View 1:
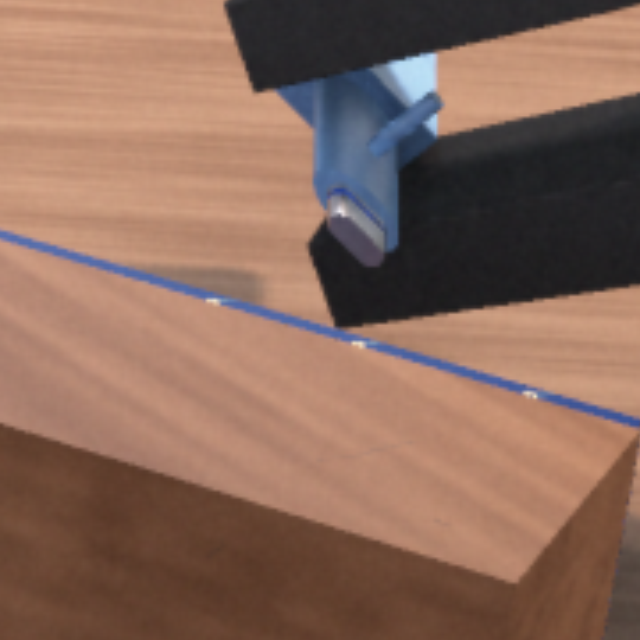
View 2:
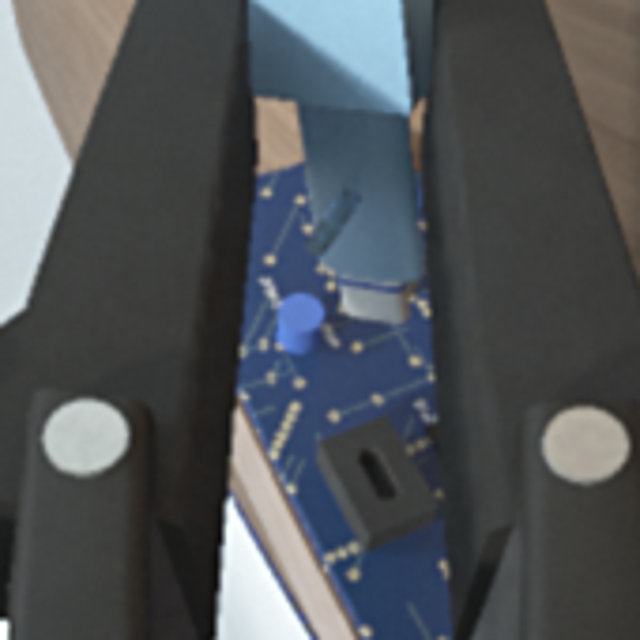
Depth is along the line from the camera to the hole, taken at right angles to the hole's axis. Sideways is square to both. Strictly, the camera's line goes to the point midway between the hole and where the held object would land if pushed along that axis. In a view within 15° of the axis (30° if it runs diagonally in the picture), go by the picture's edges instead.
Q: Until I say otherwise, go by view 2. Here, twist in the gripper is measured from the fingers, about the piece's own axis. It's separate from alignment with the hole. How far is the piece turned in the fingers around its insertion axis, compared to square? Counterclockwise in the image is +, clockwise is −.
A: -23.0°
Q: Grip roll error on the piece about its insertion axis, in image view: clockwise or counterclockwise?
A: clockwise
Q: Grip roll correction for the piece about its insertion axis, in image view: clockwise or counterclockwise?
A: counterclockwise
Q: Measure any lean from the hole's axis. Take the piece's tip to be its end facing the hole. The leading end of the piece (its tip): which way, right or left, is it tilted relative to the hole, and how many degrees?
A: Right, 14.2°
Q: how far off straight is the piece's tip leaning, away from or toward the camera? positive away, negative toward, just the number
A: -18.1°
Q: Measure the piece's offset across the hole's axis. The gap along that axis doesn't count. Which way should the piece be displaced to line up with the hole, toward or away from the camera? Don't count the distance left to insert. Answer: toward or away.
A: toward
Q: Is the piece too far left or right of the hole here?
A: left
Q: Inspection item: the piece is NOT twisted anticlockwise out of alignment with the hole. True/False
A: False
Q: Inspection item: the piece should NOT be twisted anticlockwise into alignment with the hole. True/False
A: True
